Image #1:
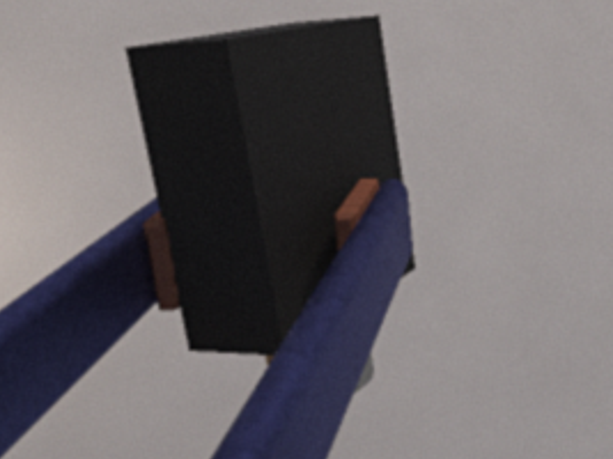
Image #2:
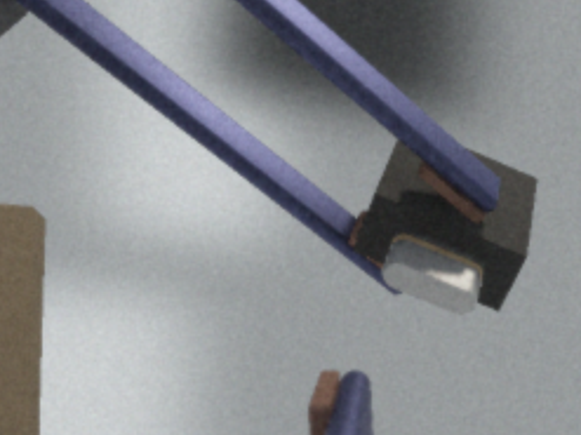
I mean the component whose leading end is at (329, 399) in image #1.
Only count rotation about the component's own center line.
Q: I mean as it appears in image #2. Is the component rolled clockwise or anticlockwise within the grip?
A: Anticlockwise

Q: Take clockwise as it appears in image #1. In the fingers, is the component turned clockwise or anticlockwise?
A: Clockwise

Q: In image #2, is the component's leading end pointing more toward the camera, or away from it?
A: Toward

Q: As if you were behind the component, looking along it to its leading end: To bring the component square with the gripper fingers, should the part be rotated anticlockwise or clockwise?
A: Anticlockwise
